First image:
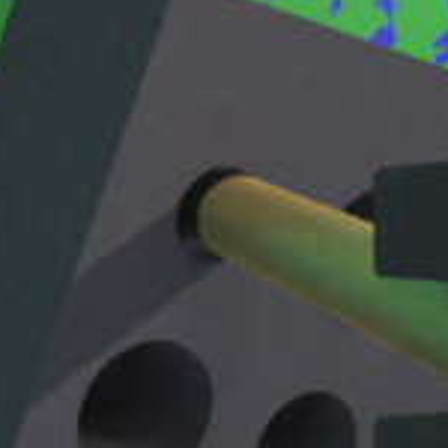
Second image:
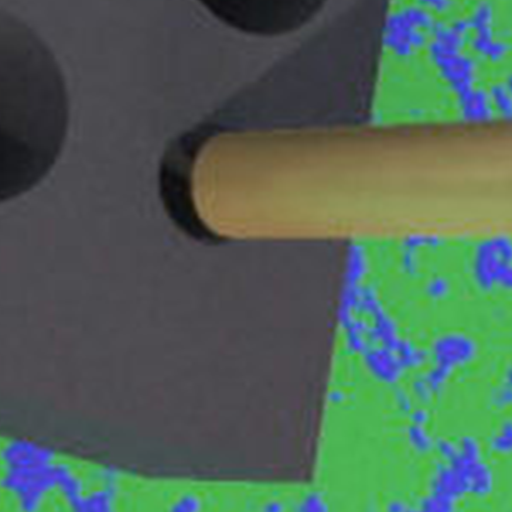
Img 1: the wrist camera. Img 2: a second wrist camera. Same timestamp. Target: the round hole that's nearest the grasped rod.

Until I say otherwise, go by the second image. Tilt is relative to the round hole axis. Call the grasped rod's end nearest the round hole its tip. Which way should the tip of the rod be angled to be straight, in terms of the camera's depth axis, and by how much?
Away from the camera, 15°
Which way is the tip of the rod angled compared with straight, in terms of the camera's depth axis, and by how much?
Toward the camera, 15°
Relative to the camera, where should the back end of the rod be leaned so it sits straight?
Toward the camera
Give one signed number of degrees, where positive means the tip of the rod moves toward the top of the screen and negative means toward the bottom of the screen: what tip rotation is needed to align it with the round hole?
-9
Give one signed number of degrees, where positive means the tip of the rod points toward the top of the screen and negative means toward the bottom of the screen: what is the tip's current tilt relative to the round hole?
9
